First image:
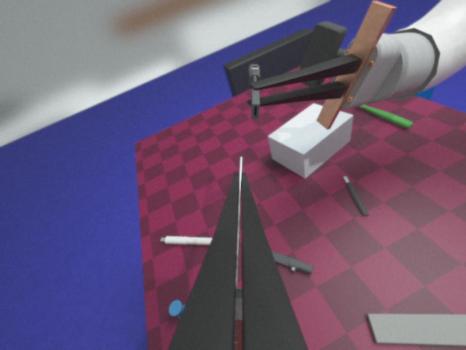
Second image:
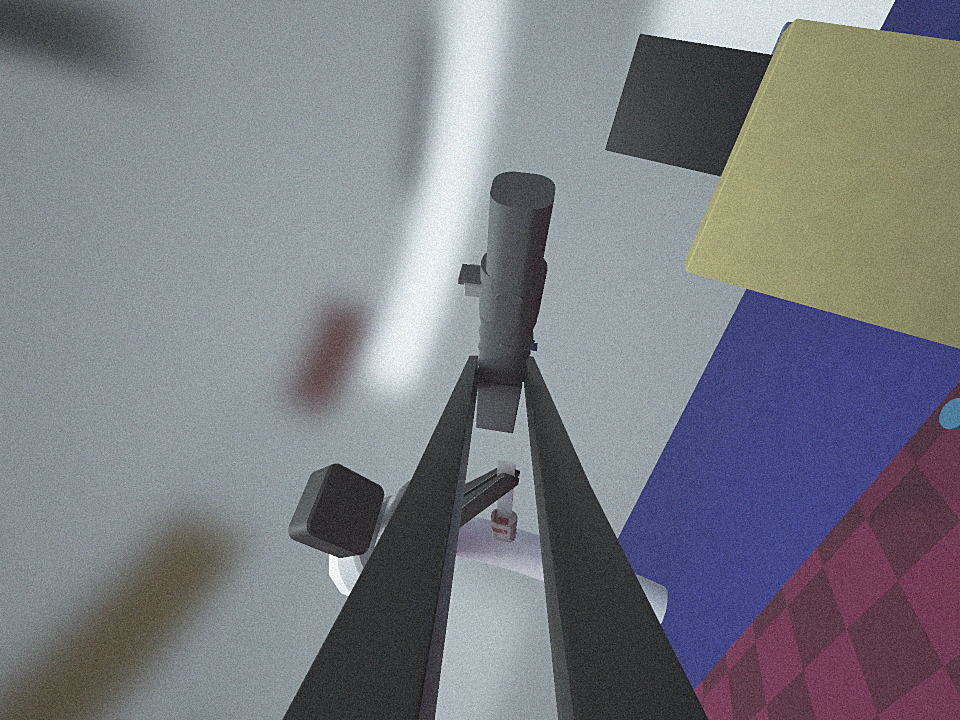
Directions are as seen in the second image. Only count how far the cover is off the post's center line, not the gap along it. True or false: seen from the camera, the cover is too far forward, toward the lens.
True
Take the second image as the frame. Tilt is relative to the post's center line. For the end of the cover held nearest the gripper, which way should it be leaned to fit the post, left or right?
left
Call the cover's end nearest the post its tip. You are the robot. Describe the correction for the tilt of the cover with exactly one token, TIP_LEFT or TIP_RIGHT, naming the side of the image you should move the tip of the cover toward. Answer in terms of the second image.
TIP_RIGHT
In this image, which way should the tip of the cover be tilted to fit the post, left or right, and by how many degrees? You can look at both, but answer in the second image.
Right, 3 degrees
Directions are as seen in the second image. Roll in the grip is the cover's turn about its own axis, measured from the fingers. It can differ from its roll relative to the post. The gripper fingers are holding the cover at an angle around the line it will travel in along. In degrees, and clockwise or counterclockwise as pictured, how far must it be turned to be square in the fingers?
7 degrees, counterclockwise
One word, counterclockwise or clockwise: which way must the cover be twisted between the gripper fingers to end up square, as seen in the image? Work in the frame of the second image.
counterclockwise
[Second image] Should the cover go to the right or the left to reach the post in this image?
The right
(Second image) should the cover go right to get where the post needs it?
yes
